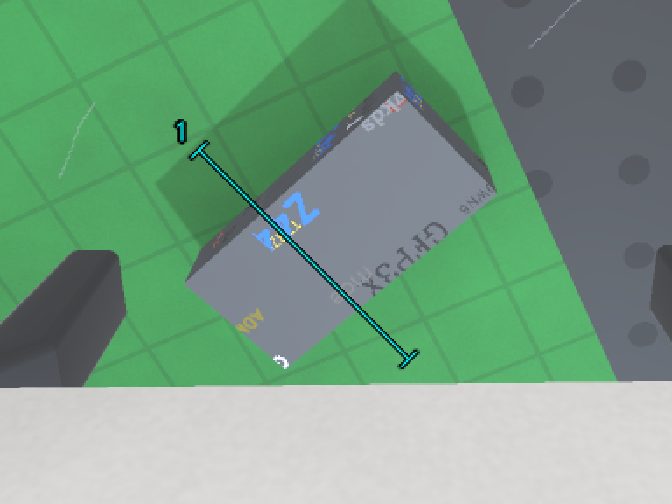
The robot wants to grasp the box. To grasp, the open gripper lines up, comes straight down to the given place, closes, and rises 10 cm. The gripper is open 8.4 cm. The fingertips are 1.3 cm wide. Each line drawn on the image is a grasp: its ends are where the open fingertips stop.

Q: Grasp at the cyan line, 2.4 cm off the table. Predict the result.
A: The fingers miss it, and close on air.
